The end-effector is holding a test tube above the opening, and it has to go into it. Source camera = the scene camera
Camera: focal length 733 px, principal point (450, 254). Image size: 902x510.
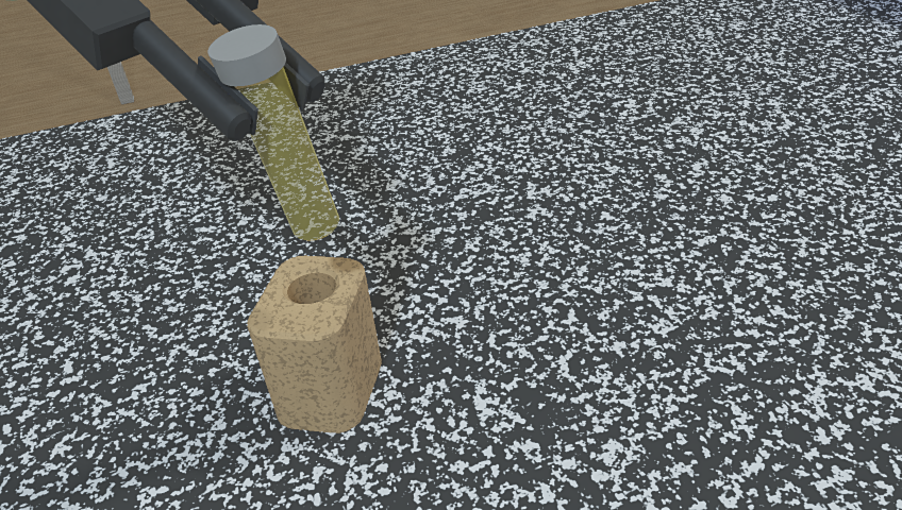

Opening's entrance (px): (310, 285)
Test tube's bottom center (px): (316, 225)
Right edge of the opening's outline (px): (335, 279)
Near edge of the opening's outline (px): (314, 300)
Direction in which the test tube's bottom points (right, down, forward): [0.17, 0.71, 0.69]
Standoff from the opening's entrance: 32.2 mm
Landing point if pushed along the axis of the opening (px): (332, 297)
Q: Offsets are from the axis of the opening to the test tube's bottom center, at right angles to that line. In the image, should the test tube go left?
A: Yes
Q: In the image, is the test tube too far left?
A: No
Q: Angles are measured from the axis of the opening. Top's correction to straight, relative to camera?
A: 5° away from the camera.
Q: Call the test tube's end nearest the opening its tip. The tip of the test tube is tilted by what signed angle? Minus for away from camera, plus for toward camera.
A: -5°
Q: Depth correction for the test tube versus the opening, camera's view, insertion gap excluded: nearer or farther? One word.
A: farther
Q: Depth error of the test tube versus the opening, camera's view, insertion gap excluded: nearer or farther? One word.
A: nearer
